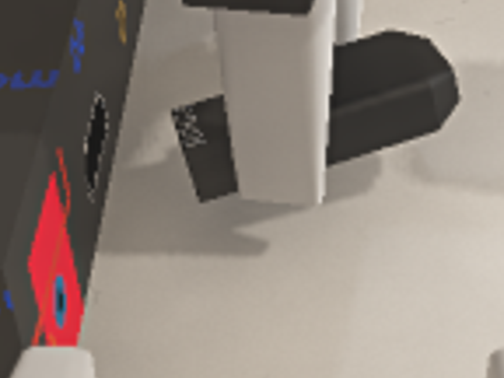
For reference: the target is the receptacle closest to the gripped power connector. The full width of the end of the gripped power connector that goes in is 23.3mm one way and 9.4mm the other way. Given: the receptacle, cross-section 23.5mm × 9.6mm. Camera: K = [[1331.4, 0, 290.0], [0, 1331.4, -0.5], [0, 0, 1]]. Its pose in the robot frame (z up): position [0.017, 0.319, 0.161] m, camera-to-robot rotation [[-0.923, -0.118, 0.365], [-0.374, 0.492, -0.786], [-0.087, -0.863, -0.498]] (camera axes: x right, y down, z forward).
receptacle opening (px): [95, 140]
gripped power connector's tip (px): [183, 151]
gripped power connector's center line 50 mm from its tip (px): [437, 71]
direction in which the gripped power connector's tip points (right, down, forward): [-0.95, 0.29, -0.12]
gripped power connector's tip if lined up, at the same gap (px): [185, 134]
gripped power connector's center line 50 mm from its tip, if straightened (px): [455, 133]
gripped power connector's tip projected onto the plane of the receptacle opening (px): [92, 157]

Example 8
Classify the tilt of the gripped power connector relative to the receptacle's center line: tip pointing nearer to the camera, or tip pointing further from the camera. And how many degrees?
nearer, 8.5 deg

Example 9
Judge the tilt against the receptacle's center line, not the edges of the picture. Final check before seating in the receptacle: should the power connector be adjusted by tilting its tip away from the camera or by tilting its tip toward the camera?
It should be adjusted by tilting its tip 8.5° away from the camera.

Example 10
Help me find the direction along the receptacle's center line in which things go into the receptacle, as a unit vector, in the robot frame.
[0.93, 0.37, 0.00]

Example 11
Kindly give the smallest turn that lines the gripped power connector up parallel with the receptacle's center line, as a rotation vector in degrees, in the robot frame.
[2, -6, -15]

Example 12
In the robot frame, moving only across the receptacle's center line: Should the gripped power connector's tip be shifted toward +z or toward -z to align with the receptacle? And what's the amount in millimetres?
+z, 0.2 mm

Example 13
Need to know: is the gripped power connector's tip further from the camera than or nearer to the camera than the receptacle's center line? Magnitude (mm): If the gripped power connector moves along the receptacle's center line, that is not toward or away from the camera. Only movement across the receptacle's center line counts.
Can't tell exactly from this view: somewhere between 9.0 mm nearer and 6.0 mm further. I'd look again from closer, or from another side.

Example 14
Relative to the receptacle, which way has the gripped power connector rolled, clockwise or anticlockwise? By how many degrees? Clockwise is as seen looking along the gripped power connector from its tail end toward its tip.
clockwise, 6.0 deg

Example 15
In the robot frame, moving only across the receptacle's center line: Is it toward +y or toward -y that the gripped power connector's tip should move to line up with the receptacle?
-y
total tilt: 16.0 deg
